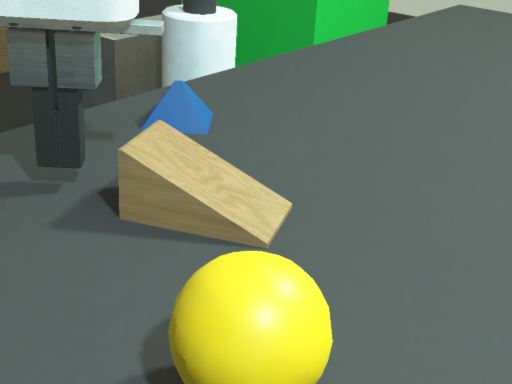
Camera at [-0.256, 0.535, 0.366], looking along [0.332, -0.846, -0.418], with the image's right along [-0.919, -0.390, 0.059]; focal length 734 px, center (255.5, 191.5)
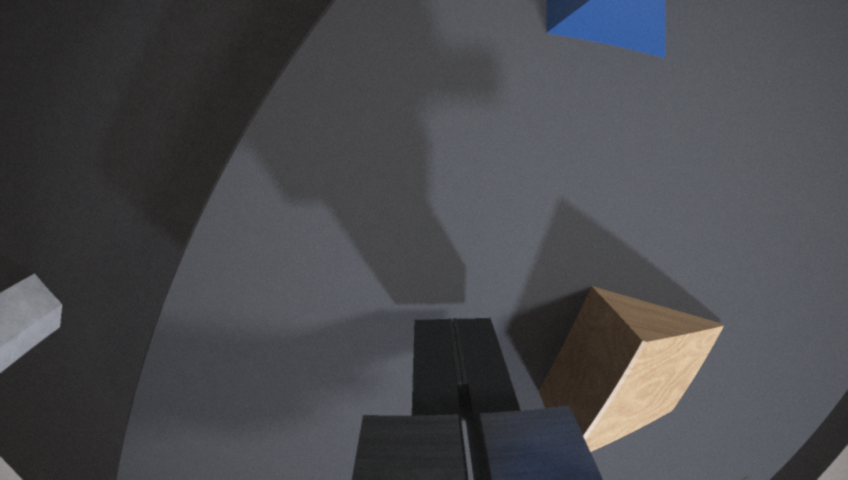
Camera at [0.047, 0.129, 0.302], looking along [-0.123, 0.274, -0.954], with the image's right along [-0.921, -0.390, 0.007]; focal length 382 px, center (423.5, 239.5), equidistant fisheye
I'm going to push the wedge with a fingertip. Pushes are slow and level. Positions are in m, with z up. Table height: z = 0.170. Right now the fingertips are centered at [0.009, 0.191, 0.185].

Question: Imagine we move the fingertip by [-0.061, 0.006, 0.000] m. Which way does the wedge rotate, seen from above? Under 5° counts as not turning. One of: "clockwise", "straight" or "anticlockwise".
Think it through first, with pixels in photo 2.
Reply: The push goes from [452, 335] to [576, 388].
In photo 2, it goes mostly right.
The center of mass is at [633, 371].
The push's line passes below the center of mass.
Pushing right, below the center of mass, turns it counterclockwise.
Answer: anticlockwise
